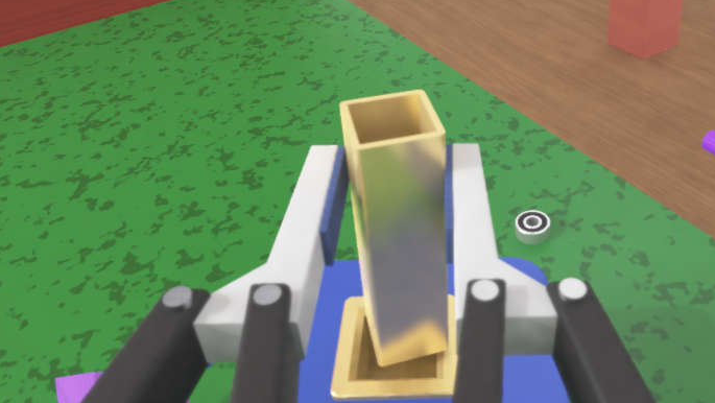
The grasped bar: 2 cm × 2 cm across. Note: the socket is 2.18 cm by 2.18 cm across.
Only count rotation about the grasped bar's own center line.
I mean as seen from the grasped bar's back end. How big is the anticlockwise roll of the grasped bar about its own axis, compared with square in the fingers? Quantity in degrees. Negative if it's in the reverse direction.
16

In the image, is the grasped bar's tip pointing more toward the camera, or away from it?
away

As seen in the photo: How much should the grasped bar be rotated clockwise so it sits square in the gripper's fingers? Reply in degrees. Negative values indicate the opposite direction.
16

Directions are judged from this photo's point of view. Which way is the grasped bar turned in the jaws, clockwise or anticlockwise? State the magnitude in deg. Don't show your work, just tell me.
anticlockwise, 16 degrees

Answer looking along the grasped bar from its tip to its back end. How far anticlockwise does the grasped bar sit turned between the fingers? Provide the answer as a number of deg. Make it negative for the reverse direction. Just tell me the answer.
-16
